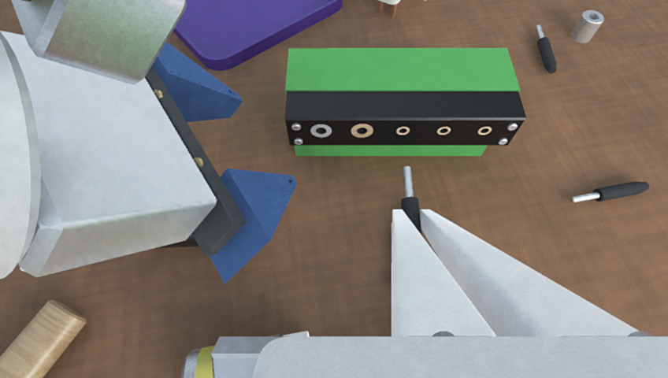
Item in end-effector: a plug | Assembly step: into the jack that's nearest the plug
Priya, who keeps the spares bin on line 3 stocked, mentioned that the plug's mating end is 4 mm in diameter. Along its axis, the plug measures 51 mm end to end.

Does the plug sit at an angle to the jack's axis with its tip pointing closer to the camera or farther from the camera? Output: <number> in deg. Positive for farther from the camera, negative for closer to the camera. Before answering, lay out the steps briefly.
Tip at (406,167)
20 mm back along its center line: (409,203)
If it were straight, that would be at (410,202)
The difference has a component of 1.5 px farther from the camera
At about 0.93 px/mm, that's 1.5 / 0.93 = 1.6 mm
Its rear end leans asin(1.6 / 20) = 5° that way, so its tip points closer to the camera
Final answer: -5

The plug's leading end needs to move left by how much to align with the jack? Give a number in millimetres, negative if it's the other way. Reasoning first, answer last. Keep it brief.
Tip at (406,167), jack at (402,130)
Gap along the axis ≈ 22.8 mm
Pushed straight in, it lands at (402,130)
Its miss has a component of 0.1 px left
Scale that way ≈ 1.91 px/mm
Offset = 0.1 / 1.91 = 0.1 mm
Final answer: -0.1

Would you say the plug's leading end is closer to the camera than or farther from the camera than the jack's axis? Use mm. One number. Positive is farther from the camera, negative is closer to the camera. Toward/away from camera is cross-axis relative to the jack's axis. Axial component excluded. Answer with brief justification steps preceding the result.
Tip at (406,167), jack at (402,130)
Gap along the axis ≈ 22.8 mm
Pushed straight in, it lands at (402,130)
Its miss has a component of 0.2 px farther from the camera
Scale that way ≈ 1.14 px/mm
Offset = 0.2 / 1.14 = 0.2 mm
Final answer: 0.2
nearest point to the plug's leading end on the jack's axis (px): (406,166)
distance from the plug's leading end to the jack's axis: 0.1 mm
